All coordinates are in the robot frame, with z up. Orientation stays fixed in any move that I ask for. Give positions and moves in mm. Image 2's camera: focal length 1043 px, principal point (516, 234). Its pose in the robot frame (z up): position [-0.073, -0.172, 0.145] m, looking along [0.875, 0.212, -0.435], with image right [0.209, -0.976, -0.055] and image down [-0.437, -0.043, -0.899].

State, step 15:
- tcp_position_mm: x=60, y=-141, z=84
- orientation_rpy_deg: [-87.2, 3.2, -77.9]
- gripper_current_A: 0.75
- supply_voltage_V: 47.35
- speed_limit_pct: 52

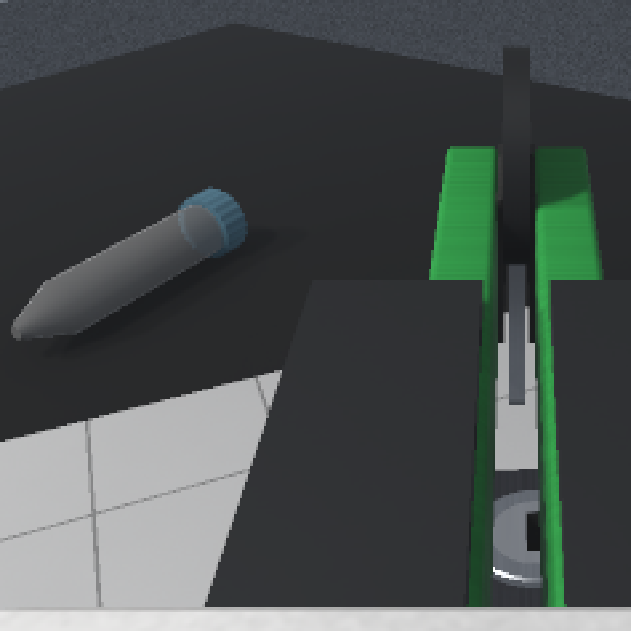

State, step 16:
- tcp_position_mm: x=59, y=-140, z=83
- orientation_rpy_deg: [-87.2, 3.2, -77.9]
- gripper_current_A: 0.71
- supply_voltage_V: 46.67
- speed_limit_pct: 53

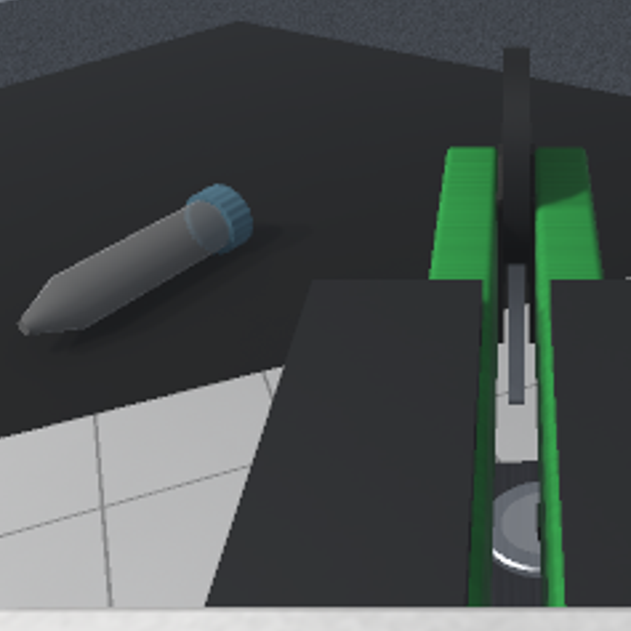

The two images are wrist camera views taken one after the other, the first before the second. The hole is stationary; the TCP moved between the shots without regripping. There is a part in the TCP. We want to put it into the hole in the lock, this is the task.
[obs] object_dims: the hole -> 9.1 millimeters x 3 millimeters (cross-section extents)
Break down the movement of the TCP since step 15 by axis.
x=-1, y=1, z=-1

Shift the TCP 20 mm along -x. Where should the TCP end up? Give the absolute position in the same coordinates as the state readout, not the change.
x=39, y=-140, z=83
